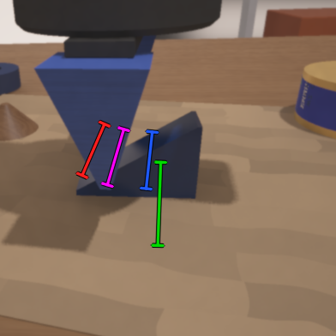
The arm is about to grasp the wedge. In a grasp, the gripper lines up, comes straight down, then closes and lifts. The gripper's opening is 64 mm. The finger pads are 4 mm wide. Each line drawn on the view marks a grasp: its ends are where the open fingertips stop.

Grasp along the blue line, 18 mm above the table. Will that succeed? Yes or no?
Yes
